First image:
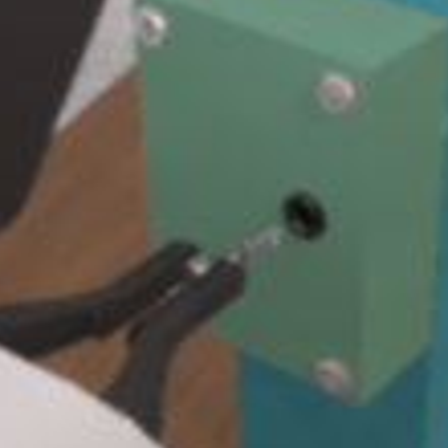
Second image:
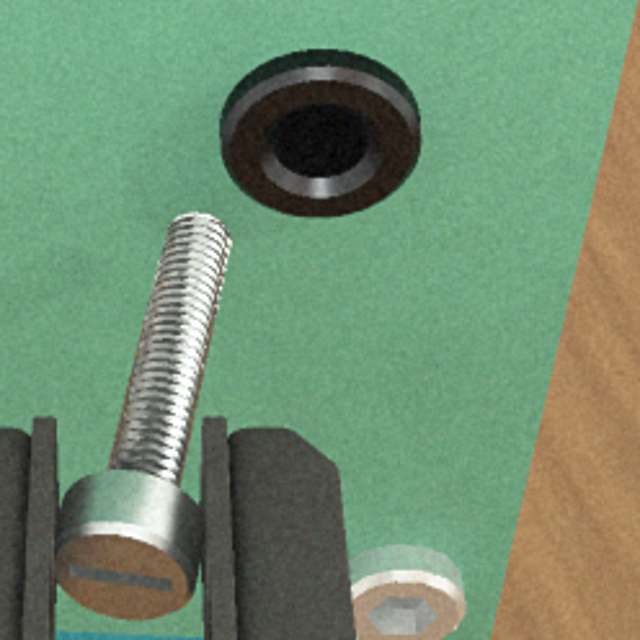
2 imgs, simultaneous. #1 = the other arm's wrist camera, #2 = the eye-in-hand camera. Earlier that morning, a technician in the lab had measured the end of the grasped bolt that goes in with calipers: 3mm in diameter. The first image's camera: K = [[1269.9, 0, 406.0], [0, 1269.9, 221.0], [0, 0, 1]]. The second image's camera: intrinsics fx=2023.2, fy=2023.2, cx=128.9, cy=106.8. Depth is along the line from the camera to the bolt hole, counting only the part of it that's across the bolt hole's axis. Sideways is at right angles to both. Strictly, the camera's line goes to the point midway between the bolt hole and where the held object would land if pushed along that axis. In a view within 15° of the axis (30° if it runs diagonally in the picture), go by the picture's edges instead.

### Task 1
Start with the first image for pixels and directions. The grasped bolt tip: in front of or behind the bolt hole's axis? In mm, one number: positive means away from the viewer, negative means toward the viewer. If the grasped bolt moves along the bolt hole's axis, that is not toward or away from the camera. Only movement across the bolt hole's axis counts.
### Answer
7.0
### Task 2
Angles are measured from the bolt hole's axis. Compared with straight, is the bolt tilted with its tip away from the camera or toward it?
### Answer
It's tilted with its tip toward the camera.
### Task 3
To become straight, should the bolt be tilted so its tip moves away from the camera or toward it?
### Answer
It should be tilted so its tip moves away from the camera.
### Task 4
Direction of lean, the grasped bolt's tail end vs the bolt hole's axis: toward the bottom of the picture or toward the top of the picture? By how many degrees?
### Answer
6 deg up
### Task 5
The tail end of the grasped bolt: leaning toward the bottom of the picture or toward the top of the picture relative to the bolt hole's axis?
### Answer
Up
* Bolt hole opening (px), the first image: [300, 218]
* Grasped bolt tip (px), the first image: [276, 233]
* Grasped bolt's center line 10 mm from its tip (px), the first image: [233, 256]
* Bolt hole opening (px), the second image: [320, 151]
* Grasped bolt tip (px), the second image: [199, 234]
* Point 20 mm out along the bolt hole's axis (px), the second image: [342, 519]
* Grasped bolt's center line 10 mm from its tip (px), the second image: [161, 400]
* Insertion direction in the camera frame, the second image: [0.03, -0.64, 0.77]
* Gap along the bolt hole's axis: 0.4 mm
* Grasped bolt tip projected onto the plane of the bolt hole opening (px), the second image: [199, 229]
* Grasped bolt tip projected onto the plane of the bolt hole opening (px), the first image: [278, 232]
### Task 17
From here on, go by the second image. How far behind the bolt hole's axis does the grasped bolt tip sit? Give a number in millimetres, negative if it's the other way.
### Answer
4.5
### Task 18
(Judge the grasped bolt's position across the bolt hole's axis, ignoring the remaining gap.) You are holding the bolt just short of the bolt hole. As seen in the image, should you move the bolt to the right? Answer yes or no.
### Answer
Yes
